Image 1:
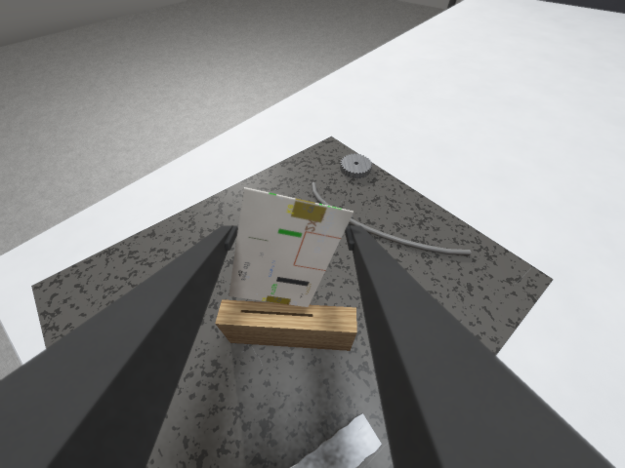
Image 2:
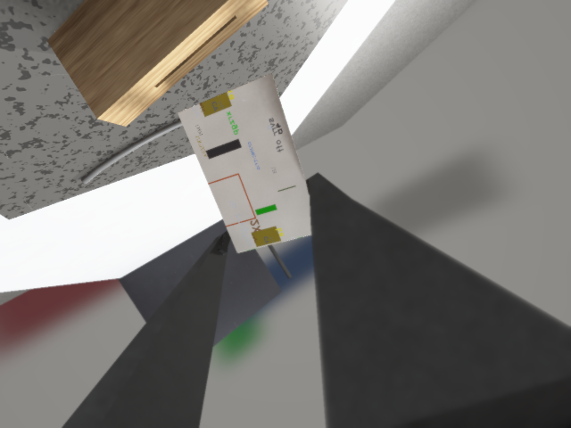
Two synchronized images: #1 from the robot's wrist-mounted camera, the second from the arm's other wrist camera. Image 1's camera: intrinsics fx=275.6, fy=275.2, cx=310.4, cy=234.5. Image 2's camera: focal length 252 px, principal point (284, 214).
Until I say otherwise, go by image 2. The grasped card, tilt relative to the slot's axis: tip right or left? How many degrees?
Right, 13°
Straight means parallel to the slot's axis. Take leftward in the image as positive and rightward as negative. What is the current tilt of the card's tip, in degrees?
-13°
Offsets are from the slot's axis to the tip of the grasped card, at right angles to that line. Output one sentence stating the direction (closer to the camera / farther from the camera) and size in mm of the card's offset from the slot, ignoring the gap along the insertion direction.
The card is 2.7 mm closer to the camera.
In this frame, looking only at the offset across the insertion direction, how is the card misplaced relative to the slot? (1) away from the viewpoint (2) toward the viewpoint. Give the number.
2
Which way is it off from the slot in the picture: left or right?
Right
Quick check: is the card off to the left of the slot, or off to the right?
It's off to the right.
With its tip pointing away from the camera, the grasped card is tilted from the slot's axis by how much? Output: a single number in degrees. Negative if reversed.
-14
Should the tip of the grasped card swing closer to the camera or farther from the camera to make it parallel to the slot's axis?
Farther
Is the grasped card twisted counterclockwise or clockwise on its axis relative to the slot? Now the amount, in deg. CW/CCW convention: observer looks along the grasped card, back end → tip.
Counterclockwise, 4°
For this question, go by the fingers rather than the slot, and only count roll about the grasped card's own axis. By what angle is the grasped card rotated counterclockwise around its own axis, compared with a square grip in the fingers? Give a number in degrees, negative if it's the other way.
1
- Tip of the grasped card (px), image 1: (269, 301)
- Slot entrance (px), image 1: (276, 313)
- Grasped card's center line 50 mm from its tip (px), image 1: (285, 251)
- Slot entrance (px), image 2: (193, 53)
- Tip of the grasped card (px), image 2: (222, 93)
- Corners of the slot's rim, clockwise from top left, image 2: (154, 86), (234, 15), (236, 18), (157, 87)
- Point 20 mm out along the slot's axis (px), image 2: (214, 86)
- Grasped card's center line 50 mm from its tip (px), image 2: (256, 186)
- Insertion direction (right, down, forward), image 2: [-0.53, -0.84, -0.02]
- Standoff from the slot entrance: 26.5 mm
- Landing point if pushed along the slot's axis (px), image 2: (194, 48)
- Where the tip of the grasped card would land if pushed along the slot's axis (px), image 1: (273, 316)
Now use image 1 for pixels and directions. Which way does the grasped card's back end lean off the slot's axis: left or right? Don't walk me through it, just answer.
Right
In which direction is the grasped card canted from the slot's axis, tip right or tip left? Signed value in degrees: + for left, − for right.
19
